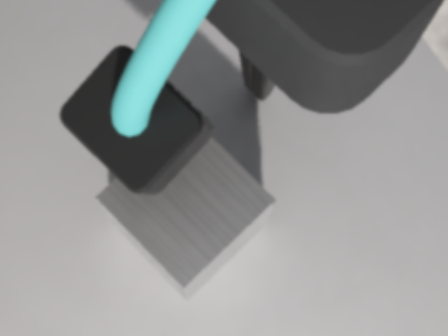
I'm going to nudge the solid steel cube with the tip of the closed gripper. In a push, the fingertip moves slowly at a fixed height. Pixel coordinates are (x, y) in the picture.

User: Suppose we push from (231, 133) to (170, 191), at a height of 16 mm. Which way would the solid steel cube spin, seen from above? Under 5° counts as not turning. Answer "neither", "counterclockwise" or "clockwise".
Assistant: counterclockwise
